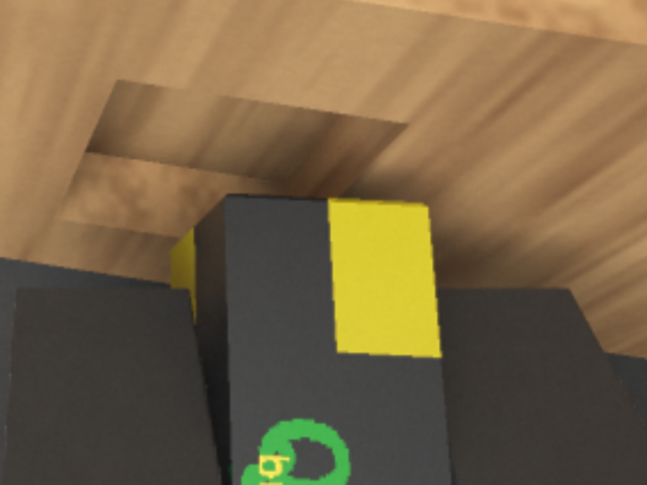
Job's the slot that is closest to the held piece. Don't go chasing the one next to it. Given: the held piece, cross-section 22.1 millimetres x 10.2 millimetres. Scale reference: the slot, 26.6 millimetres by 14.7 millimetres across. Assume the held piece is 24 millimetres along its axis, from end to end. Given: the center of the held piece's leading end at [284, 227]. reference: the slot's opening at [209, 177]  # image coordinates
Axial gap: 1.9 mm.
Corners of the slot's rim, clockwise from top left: [116, 79], [410, 124], [282, 253], [54, 218]
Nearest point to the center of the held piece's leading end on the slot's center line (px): [208, 210]
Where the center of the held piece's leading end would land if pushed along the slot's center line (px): [284, 194]

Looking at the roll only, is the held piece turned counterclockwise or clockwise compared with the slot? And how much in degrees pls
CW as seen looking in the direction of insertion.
Counterclockwise, 3 degrees

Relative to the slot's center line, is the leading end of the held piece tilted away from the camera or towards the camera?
Towards

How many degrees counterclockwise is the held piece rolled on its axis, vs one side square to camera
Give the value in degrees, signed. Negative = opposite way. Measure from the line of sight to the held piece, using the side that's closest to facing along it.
-11

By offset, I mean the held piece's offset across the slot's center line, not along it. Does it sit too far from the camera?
Yes.

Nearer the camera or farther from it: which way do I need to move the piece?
Nearer the camera.
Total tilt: 9 degrees
